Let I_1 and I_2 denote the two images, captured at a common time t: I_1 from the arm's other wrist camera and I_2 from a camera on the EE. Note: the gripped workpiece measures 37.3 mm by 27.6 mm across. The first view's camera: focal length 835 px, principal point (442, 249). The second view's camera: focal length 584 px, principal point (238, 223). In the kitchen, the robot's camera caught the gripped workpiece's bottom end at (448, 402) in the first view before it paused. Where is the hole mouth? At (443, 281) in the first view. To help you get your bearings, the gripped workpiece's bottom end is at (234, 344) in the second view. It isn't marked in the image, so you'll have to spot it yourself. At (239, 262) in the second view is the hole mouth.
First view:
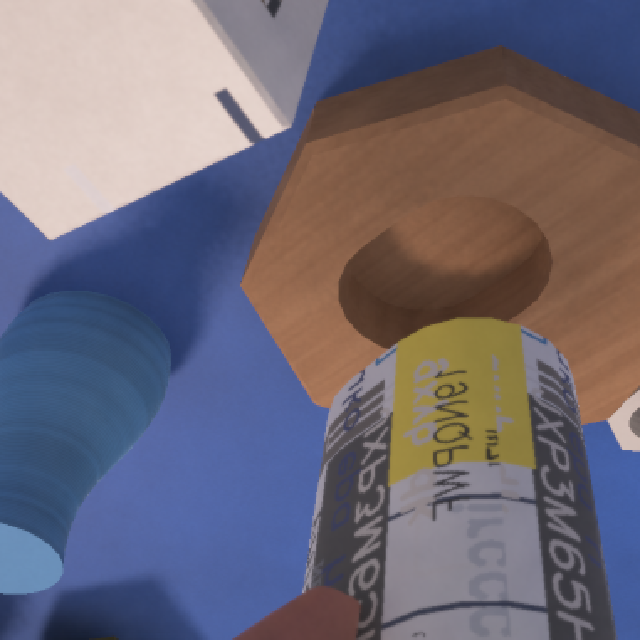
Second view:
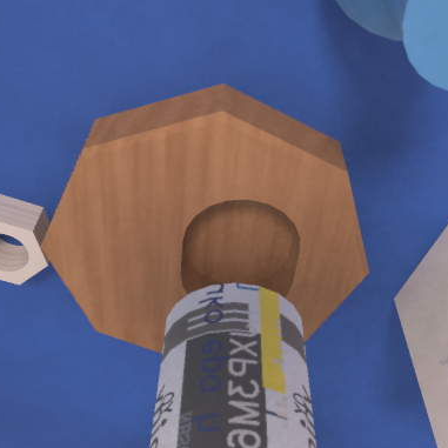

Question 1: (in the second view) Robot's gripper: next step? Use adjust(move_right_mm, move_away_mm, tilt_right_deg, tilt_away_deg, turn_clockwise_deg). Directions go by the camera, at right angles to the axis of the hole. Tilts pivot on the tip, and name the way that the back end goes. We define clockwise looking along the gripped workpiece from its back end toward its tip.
adjust(1.1, 0.1, 0, 0, 5)

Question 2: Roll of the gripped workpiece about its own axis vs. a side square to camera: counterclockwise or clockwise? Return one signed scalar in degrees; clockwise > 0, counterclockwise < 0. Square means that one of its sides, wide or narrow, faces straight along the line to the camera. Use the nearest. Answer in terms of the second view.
0
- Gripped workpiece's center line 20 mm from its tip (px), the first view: (449, 525)
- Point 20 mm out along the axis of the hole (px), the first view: (443, 369)
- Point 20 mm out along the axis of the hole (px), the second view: (239, 324)
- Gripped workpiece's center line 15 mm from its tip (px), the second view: (233, 407)
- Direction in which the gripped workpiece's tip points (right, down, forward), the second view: [0.00, -0.61, 0.79]
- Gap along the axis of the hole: 26 mm
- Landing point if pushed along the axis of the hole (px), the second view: (234, 262)
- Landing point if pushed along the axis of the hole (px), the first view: (447, 285)

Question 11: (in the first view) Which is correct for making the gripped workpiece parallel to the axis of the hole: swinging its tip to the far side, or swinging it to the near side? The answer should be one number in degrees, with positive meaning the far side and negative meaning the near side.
0

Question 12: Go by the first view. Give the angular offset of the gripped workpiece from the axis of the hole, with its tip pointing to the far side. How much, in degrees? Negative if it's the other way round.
0

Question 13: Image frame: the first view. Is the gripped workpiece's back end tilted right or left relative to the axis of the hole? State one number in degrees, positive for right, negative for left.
0
